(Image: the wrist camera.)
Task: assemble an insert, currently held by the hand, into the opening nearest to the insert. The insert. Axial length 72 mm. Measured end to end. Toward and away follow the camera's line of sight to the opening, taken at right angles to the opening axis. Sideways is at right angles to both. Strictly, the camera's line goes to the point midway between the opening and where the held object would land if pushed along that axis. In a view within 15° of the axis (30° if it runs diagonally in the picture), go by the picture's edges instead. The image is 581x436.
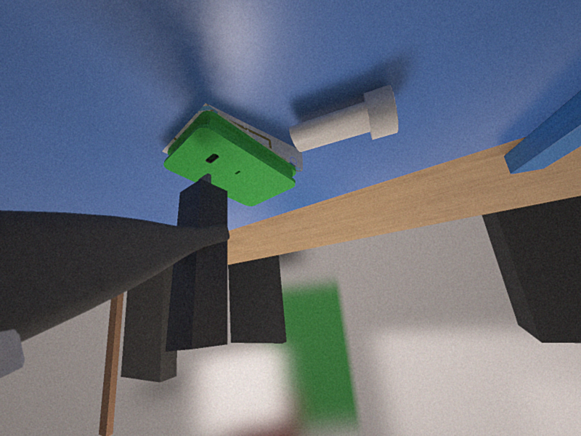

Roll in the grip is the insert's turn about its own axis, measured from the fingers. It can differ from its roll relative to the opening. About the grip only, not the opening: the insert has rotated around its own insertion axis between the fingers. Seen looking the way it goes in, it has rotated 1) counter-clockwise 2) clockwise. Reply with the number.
1

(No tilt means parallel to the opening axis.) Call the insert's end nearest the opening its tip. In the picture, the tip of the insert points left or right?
left

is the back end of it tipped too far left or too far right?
right

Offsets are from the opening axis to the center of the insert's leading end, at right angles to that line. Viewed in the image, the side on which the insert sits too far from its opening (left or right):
Left

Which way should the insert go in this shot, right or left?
It should go right.

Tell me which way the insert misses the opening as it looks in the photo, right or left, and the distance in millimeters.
Left, 1.4 millimeters
